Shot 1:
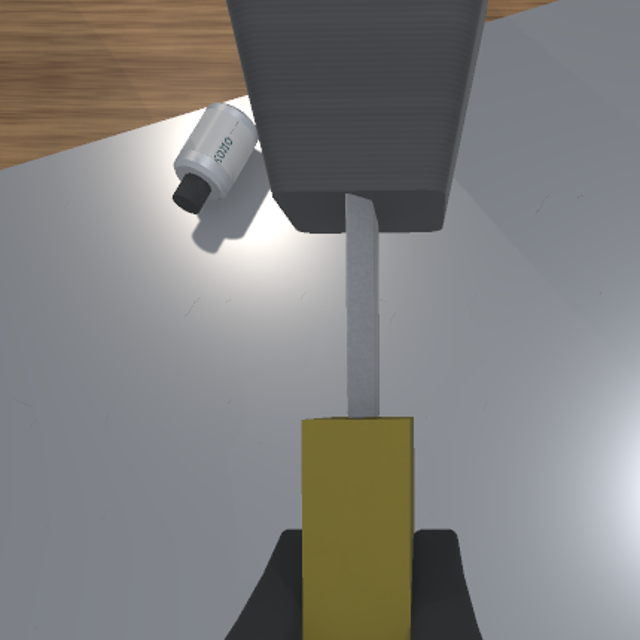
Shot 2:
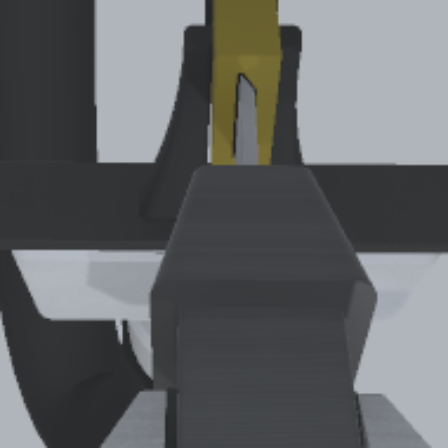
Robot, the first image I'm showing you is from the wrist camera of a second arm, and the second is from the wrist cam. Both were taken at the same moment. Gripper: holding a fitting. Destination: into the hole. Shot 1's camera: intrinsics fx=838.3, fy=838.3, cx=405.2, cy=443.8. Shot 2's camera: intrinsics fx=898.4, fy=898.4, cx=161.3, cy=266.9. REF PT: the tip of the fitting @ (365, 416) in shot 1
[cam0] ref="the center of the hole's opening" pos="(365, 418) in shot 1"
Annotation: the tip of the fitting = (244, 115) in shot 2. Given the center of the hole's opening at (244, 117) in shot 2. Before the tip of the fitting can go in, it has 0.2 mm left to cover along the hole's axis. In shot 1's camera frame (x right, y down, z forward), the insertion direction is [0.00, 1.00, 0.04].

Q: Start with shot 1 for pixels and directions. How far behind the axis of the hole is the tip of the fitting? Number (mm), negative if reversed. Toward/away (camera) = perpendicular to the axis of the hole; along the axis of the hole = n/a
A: 0.5
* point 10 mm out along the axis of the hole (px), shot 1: (364, 331)
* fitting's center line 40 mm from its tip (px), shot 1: (363, 68)
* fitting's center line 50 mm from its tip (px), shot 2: (256, 347)
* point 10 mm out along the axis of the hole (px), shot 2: (246, 156)
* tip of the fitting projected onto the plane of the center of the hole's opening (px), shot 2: (244, 115)
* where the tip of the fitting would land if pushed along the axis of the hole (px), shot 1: (365, 417)
